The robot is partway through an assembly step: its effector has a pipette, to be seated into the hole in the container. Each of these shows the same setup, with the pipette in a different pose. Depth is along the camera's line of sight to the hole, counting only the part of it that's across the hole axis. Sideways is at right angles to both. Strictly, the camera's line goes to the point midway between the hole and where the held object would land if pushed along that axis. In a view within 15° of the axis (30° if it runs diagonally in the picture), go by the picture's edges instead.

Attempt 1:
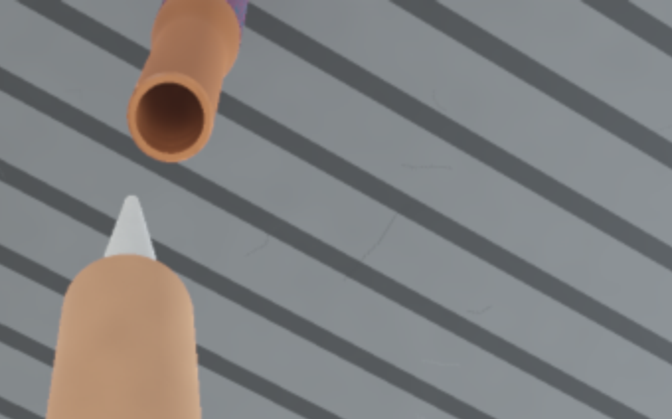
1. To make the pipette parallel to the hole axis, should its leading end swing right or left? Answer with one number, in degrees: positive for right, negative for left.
5

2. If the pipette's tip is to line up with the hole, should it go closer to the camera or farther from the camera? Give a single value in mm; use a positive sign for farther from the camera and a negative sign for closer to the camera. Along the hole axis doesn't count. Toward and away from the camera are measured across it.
-8.0

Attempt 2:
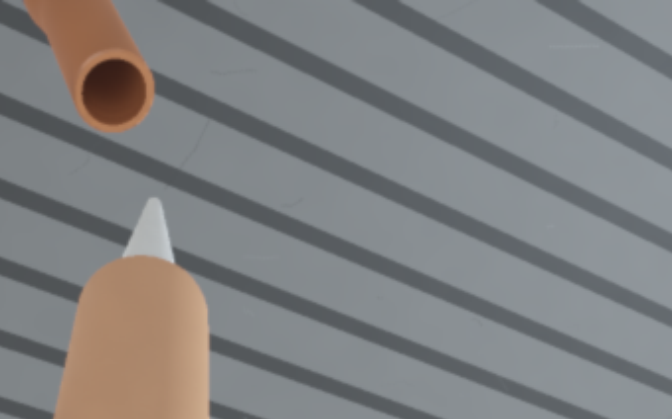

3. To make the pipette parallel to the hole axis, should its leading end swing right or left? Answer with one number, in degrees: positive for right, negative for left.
-9

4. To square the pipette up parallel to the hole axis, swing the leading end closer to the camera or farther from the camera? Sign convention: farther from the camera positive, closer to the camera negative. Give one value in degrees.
-11

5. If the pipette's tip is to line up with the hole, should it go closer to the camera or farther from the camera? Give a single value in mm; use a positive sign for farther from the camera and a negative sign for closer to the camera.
-5.0

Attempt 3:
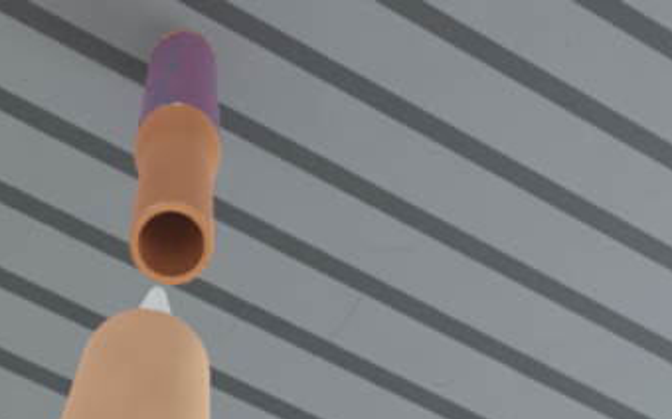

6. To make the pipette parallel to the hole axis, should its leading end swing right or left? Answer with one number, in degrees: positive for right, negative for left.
-1

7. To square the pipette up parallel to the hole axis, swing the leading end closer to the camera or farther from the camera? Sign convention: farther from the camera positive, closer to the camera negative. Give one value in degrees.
-7

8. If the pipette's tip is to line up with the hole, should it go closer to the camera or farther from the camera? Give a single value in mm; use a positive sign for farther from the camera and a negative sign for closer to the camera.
-3.3

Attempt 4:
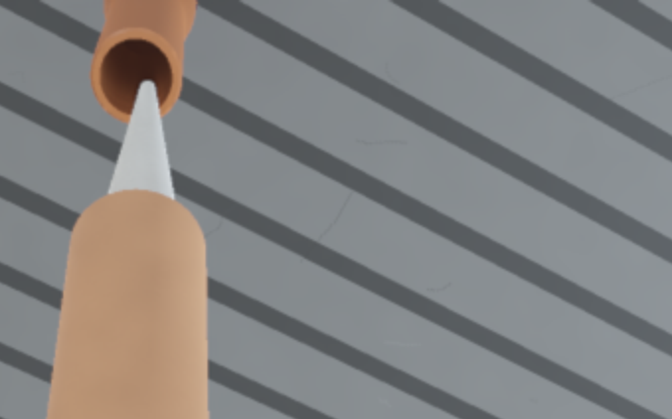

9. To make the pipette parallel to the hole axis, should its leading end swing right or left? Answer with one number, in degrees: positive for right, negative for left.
0

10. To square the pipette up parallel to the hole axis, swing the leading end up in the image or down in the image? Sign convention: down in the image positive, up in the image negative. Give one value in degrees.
11

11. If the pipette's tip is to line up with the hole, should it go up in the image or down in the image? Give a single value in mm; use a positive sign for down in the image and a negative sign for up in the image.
0.8

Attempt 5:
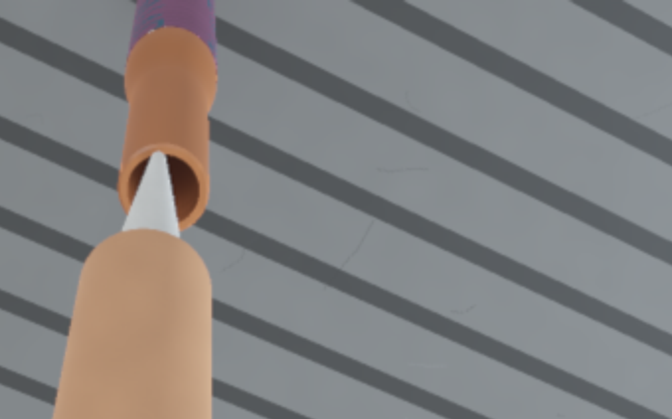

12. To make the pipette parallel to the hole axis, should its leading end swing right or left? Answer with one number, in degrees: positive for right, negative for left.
0

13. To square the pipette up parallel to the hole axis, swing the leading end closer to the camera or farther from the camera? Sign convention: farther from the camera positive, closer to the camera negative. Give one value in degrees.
2

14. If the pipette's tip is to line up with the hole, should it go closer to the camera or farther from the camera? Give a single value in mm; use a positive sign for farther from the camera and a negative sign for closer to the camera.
4.7

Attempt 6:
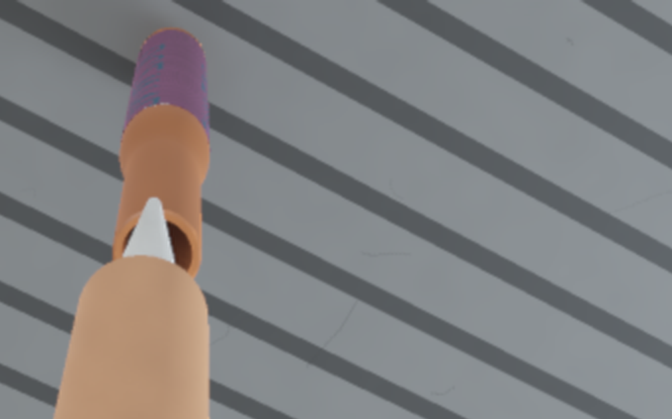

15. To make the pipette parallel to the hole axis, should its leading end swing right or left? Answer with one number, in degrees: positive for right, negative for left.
0

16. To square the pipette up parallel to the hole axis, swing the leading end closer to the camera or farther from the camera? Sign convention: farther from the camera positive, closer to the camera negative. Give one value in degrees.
2

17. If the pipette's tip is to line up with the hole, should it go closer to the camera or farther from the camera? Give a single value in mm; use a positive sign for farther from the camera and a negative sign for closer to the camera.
7.0

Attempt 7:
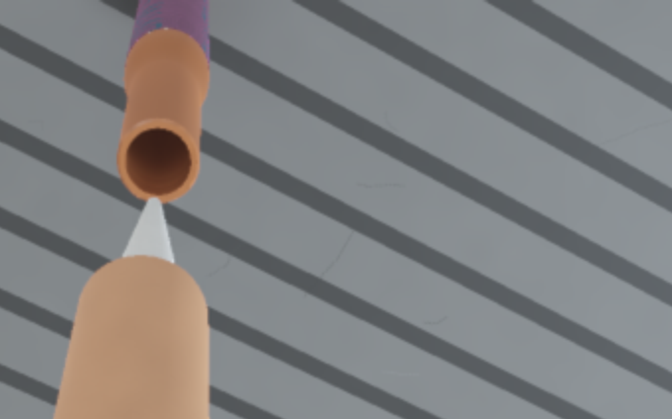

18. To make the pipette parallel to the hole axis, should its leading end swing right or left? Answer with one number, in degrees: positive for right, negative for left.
0

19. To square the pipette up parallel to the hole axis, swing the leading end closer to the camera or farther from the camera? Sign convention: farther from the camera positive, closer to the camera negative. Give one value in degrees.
0

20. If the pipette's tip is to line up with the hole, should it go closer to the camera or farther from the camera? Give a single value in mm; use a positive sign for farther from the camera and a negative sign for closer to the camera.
0.0

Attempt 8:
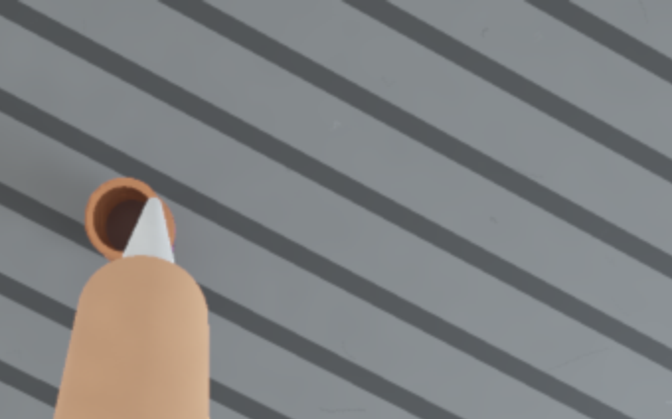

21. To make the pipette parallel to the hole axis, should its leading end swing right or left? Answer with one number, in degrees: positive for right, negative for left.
-1

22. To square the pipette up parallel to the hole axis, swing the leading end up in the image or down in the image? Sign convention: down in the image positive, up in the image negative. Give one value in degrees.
20

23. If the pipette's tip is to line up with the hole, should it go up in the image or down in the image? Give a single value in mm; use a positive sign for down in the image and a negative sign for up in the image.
1.1
